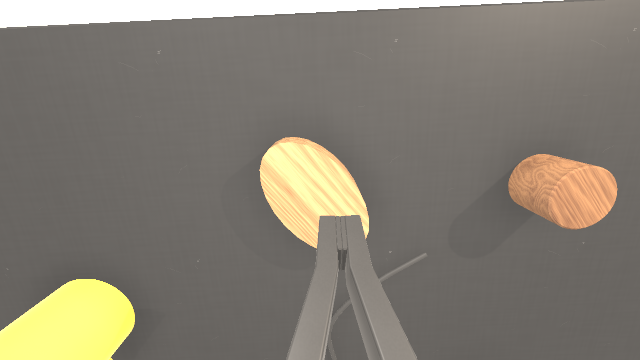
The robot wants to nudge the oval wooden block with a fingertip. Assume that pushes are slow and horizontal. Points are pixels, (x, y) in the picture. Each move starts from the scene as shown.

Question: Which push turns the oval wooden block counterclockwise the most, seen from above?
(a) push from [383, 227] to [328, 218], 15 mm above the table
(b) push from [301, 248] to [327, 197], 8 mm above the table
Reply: (b)

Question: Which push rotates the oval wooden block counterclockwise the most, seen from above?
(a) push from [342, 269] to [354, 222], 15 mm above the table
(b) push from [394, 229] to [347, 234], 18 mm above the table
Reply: (a)

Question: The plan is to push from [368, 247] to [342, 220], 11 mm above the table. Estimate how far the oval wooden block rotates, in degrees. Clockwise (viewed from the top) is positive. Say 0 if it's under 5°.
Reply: 0
